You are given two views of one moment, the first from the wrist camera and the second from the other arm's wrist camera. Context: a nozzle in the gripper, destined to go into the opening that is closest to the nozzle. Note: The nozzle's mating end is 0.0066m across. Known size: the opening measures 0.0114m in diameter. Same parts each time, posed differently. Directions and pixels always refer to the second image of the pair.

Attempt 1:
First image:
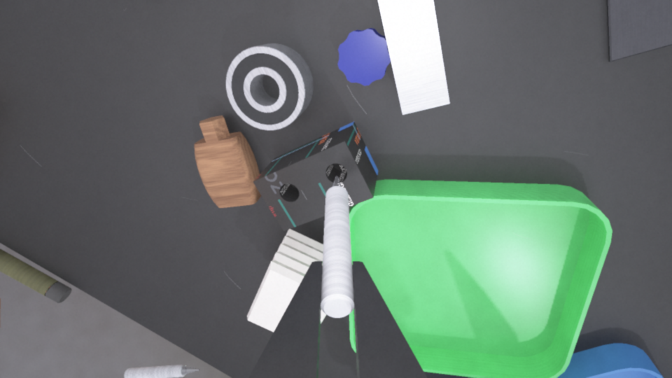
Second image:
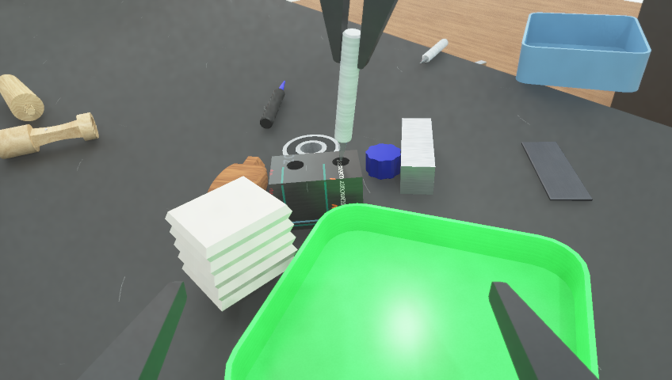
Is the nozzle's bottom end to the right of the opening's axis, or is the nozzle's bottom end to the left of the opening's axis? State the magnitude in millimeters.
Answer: 0 mm

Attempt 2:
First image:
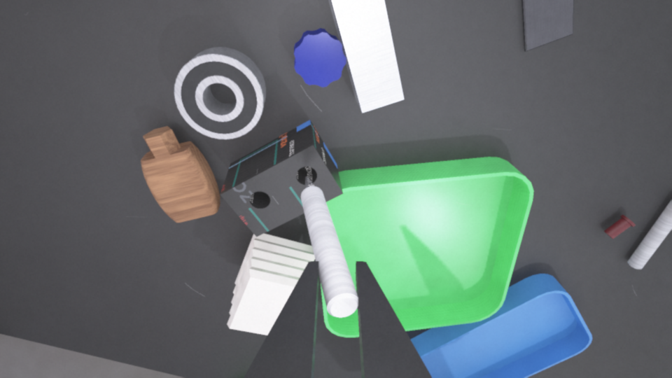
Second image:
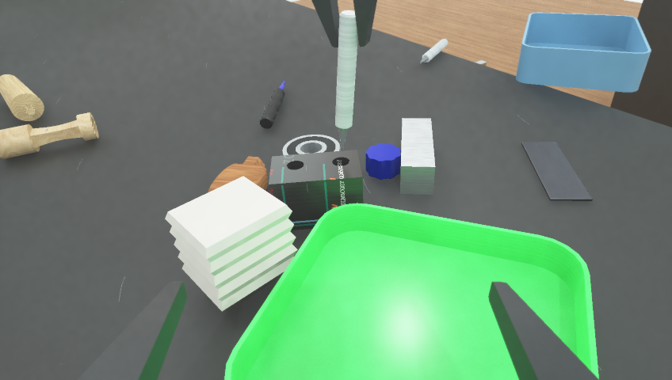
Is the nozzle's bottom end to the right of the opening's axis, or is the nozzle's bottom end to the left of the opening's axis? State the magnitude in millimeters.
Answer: right, 1 mm
